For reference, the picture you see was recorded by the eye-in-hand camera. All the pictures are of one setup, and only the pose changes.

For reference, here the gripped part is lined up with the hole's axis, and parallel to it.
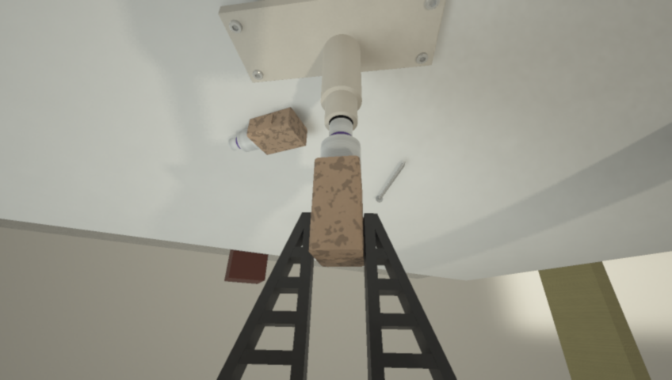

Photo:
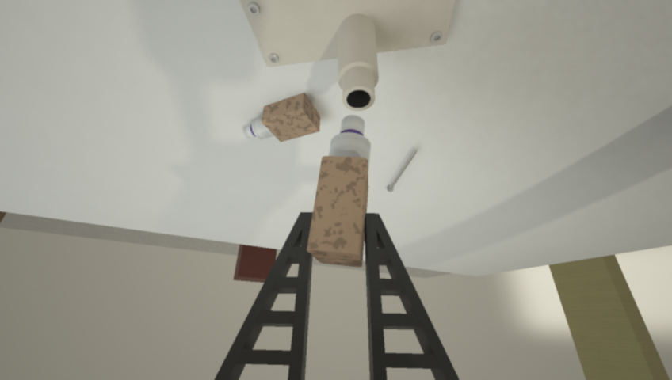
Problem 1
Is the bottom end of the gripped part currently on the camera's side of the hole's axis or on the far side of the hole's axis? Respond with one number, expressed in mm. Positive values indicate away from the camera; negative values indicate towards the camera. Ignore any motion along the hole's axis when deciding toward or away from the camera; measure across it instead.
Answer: 0.4
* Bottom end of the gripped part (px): [353, 122]
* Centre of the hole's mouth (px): [358, 99]
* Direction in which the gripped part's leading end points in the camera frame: [0.12, -0.92, 0.38]
